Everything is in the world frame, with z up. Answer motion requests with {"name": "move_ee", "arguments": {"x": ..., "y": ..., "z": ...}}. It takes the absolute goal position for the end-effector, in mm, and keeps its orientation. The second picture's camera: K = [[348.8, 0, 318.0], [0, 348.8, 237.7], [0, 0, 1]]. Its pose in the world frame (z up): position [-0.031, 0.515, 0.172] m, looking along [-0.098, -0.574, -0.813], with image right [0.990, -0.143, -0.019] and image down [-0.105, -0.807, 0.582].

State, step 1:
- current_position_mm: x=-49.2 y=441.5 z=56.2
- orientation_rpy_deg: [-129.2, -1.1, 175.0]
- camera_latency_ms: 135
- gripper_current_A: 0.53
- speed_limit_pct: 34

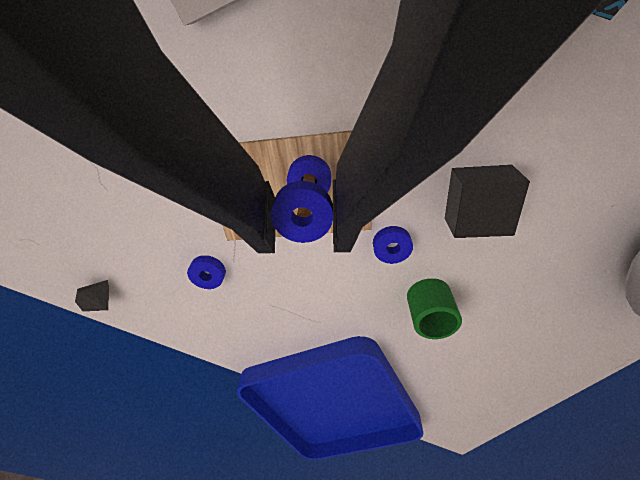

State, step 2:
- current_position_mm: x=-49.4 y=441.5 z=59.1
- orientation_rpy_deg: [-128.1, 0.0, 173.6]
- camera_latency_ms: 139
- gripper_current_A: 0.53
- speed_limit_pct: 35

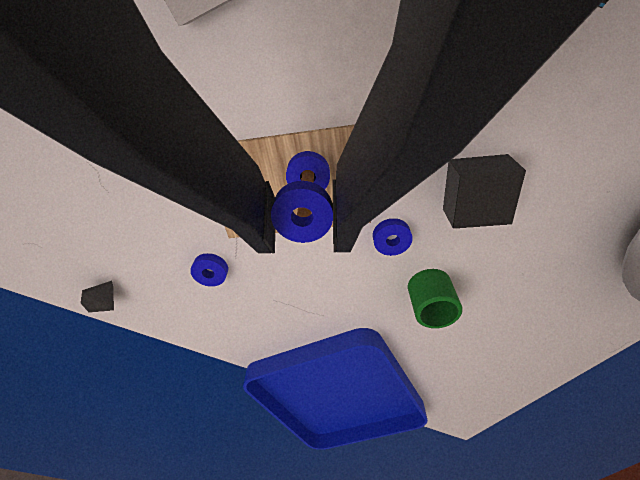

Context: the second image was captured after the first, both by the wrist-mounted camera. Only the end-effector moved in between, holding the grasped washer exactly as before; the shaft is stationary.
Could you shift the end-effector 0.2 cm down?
{"name": "move_ee", "arguments": {"x": -49.4, "y": 441.5, "z": 57.1}}
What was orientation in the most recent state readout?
[-128.1, 0.0, 173.6]
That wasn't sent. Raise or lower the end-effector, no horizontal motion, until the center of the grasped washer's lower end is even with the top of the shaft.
{"name": "move_ee", "arguments": {"x": -49.4, "y": 441.5, "z": 47.1}}
